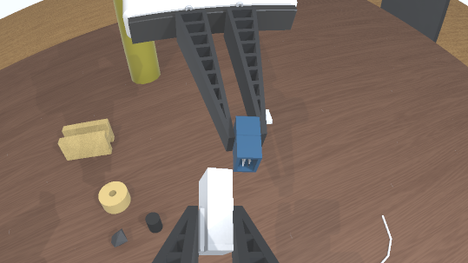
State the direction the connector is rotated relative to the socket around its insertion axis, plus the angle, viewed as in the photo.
clockwise, 10.9°
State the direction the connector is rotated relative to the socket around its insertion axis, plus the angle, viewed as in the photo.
clockwise, 10.9°
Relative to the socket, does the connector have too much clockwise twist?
Yes.
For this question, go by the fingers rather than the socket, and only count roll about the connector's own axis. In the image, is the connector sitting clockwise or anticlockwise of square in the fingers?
clockwise
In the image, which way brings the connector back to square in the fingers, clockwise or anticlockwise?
anticlockwise
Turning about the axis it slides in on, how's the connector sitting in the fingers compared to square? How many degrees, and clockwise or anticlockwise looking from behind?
13.8 degrees clockwise
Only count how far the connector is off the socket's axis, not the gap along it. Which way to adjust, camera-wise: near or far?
Far.
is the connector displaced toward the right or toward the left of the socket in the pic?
toward the left
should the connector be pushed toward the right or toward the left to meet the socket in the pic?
toward the right
